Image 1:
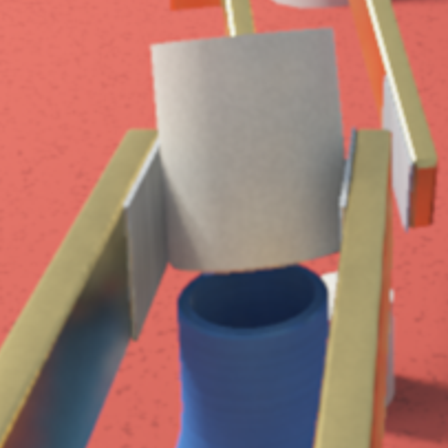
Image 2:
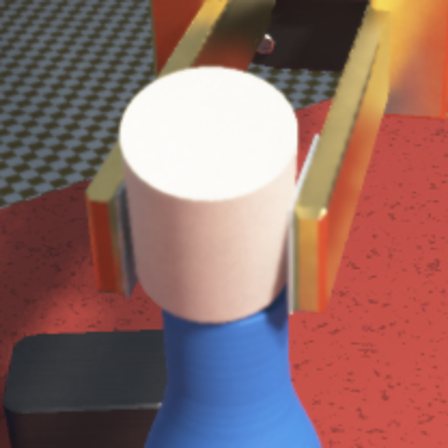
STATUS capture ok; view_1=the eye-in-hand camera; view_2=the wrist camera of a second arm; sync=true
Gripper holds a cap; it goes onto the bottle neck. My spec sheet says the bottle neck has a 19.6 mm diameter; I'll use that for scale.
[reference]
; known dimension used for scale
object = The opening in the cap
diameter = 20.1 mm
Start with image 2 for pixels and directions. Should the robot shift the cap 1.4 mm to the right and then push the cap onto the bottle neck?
Not yet. Swing the cap's back end 20.3° away from the viewer, pivoting on its lower end. Then make that move, and guide it straight on.
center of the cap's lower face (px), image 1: (262, 254)
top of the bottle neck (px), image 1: (253, 294)
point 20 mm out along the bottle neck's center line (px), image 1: (247, 150)
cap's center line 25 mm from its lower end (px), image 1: (245, 59)
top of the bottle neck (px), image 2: (224, 287)
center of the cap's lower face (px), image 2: (213, 259)
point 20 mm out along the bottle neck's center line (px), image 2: (218, 171)
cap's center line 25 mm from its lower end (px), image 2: (209, 146)
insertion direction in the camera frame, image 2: [0.03, 0.80, 0.59]
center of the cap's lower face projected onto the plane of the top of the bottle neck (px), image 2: (214, 288)
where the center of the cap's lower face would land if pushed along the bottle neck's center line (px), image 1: (264, 291)
